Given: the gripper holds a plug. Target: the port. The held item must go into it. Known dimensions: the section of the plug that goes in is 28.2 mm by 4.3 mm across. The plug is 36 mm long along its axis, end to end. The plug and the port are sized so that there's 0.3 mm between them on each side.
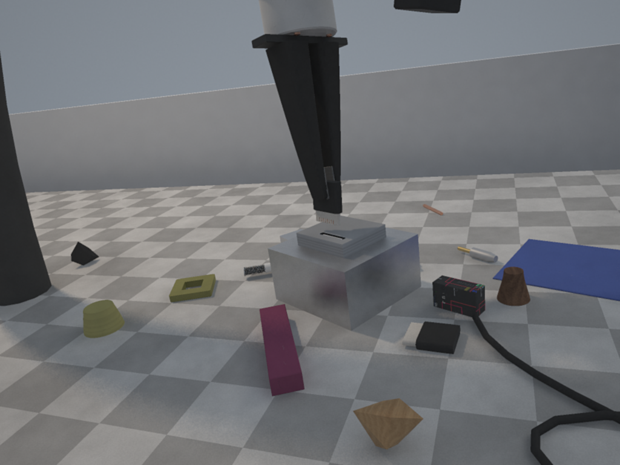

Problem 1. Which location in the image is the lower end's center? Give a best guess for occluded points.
(328, 222)
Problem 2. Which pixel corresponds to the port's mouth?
(332, 235)
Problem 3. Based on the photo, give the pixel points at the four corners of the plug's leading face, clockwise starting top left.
(315, 220), (319, 219), (341, 224), (338, 225)
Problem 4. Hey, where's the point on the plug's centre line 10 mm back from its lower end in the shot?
(327, 211)
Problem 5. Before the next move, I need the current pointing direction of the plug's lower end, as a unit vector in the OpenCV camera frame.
[0.05, 0.96, 0.26]
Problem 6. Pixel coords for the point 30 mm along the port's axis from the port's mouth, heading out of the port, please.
(328, 201)
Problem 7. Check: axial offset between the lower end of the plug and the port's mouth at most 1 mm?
No
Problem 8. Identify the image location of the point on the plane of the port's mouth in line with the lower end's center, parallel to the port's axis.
(329, 232)
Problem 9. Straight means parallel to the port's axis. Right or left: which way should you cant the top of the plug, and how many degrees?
Left, 4 degrees
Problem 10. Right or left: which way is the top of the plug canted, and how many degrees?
Right, 4 degrees
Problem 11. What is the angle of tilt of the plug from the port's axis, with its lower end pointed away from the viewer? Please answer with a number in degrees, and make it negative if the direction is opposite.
-4
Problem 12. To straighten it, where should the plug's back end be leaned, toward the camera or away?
It should be leaned toward the camera.
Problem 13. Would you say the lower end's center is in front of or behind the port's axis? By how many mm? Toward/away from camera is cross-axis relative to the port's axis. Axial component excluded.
Unclear from this view: somewhere between 7.0 mm behind and 18.0 mm behind. I'd look again from closer, or from another side.
